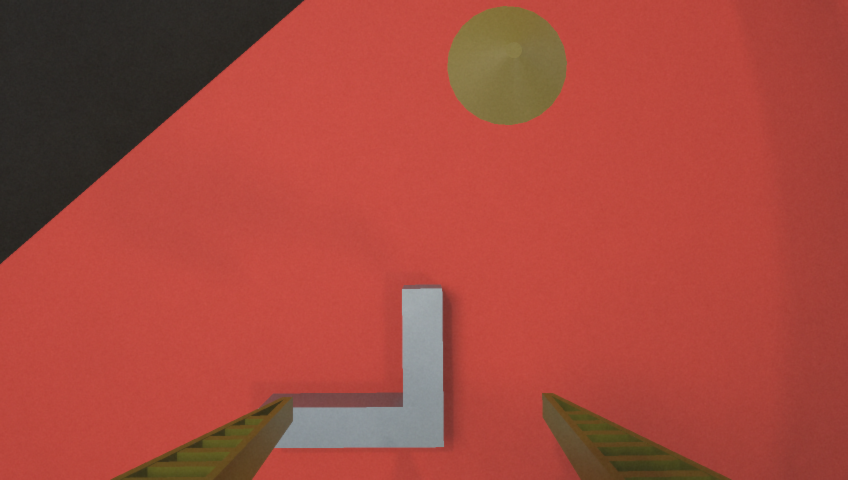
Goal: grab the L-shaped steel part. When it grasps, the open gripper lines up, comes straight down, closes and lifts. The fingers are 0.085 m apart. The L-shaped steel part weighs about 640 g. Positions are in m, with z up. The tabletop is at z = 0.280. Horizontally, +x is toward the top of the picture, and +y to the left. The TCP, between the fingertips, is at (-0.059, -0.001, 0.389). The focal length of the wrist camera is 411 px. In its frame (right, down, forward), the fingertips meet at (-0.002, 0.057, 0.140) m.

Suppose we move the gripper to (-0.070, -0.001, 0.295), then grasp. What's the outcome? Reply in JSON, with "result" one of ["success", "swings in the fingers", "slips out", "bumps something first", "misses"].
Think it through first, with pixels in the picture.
Open fingertips: (348, 361) and (497, 358)
Their height above the table: 0.015 m
Way in: clear.
The fingers overlap it by 0.007 m from their tips.
Width at the pads: 0.021 m
Once gripped, the pads press on it head-on.
Weight: about 640 g
Center of mass: (381, 389), 0.030 m horizontally from the middle of where it's gripped
The pads can hold that.
Answer: {"result": "success"}
